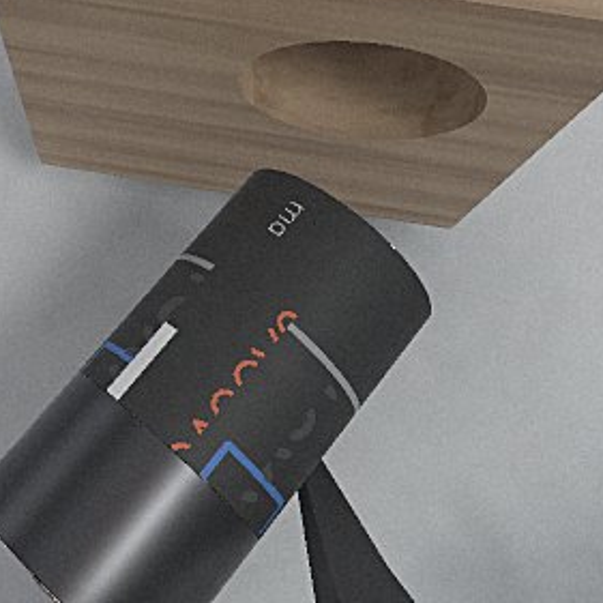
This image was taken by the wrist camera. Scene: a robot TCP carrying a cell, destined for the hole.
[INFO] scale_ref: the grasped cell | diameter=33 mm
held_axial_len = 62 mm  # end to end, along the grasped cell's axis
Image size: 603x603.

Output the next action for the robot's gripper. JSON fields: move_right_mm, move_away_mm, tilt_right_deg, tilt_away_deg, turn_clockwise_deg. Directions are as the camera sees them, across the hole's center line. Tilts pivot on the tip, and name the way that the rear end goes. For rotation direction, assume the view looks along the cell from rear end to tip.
{"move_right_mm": 1.0, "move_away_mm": -18.8, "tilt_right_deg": 31, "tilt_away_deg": 6, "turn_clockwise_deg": 0}
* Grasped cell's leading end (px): (338, 244)
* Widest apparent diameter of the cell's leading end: 227 px
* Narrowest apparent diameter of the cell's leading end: 68 px
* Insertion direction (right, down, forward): [0.16, -0.91, 0.38]
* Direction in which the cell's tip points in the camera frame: [0.66, -0.69, 0.30]
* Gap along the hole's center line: 16.4 mm
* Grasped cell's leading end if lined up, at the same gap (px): (348, 208)
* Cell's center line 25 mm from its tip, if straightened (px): (321, 417)
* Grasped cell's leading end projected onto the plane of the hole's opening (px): (347, 142)
